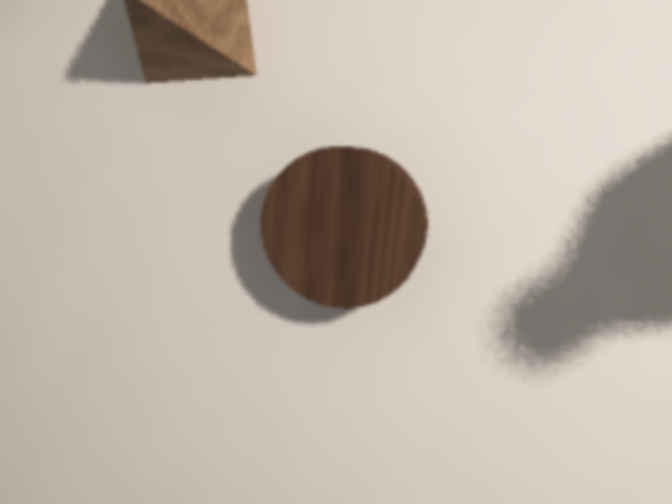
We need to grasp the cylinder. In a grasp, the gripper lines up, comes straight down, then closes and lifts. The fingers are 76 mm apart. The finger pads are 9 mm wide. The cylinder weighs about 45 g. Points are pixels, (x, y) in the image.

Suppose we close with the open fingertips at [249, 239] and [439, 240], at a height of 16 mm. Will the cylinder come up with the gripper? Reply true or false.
true
